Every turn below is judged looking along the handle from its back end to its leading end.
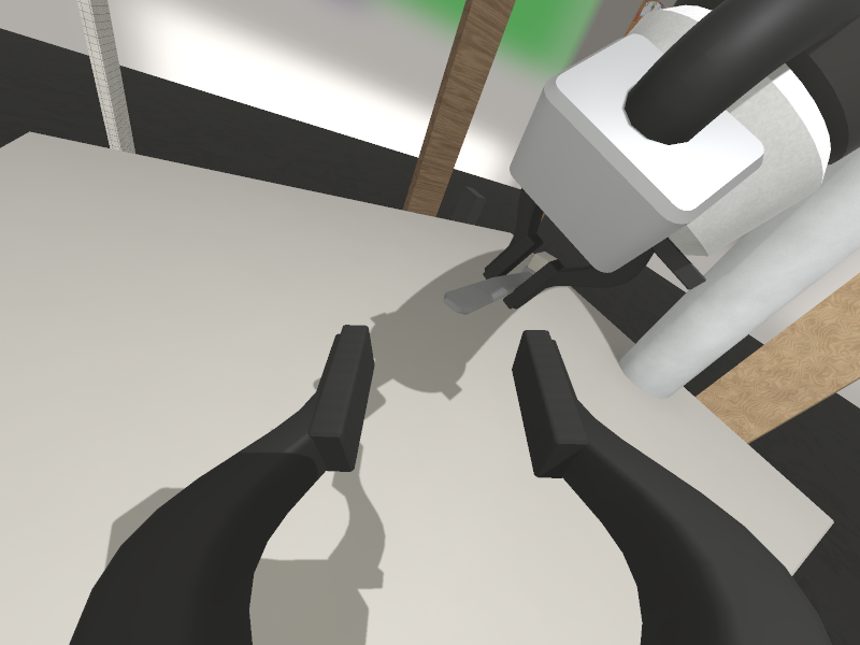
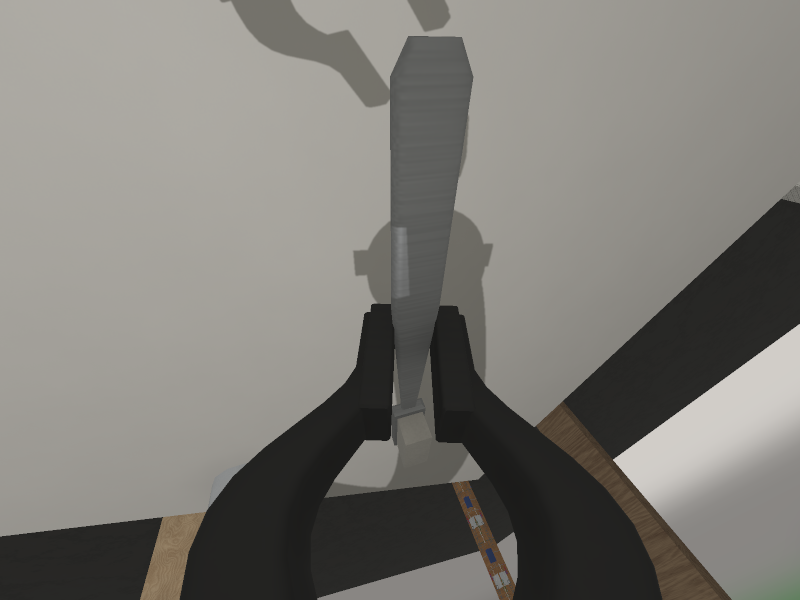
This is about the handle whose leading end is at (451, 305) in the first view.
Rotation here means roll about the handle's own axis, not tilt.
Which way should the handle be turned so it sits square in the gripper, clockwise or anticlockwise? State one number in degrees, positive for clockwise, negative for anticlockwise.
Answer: -19

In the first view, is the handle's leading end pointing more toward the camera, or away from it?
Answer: toward

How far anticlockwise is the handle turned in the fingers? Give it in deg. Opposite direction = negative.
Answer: -19
